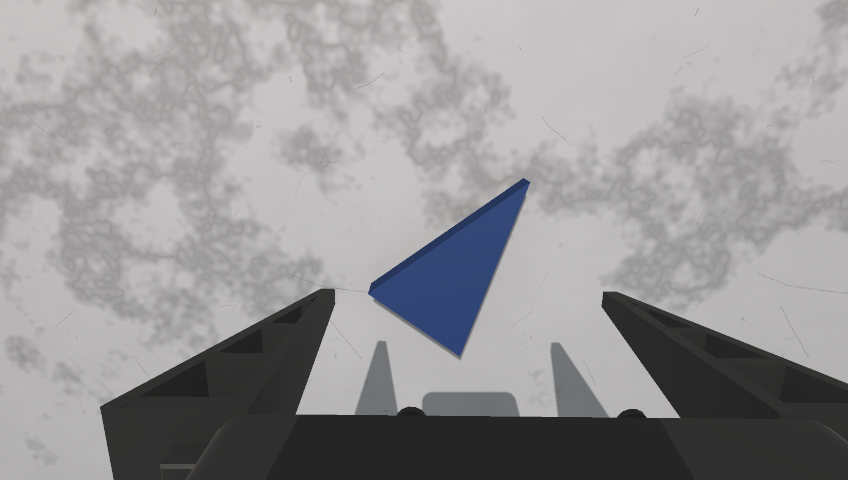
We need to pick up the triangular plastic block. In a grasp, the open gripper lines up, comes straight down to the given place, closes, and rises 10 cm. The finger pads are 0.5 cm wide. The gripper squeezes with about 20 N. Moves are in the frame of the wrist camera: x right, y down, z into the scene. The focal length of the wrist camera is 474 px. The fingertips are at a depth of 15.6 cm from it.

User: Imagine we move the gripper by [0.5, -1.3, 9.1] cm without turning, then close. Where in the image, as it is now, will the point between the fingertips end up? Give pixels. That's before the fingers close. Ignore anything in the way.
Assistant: [462, 250]

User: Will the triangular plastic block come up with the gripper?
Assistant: Yes
